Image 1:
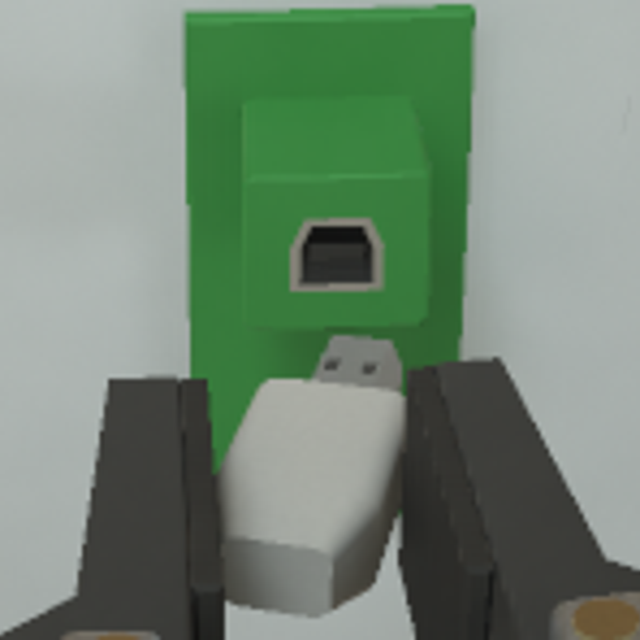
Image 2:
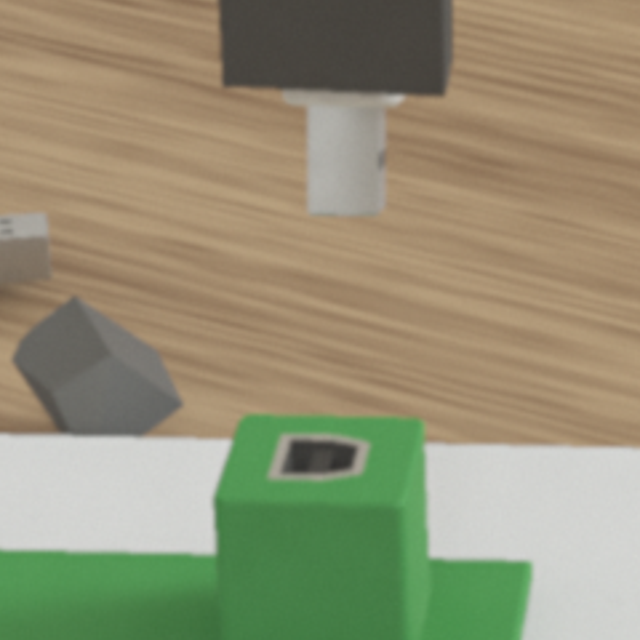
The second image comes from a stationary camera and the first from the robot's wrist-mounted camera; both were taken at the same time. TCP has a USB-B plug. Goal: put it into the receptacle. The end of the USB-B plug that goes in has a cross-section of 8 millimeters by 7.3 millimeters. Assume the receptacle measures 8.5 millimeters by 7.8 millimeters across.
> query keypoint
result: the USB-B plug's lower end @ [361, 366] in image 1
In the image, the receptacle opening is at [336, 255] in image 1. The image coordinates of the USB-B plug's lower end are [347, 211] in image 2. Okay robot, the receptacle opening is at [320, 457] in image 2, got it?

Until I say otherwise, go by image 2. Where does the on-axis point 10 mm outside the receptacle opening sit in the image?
[316, 375]
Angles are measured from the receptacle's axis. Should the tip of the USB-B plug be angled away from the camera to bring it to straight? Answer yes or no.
yes
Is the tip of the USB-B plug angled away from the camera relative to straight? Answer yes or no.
no
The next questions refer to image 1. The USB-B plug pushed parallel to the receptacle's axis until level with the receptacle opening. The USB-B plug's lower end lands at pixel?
[344, 223]
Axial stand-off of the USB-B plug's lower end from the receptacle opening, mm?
30.1 mm
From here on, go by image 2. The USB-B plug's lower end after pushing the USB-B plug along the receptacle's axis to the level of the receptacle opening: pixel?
[358, 461]
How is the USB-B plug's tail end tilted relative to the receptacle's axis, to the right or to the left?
right
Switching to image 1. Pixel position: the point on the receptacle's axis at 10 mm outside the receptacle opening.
[341, 299]
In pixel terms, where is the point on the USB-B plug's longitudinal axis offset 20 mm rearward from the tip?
[315, 482]
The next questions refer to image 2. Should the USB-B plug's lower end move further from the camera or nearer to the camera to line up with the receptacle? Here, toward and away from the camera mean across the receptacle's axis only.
further
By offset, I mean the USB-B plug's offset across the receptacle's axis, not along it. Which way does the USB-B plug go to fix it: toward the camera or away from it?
Away from the camera, 1.5 mm.
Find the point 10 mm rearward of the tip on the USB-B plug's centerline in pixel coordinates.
[347, 117]
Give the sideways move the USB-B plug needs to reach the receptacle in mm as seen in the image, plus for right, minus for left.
-4.1 mm
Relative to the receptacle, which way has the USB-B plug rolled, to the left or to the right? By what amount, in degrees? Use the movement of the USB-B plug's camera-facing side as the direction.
0.0°
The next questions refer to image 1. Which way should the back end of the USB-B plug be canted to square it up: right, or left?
It should be canted right.
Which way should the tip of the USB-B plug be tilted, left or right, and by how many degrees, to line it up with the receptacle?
Left, 15.2 degrees
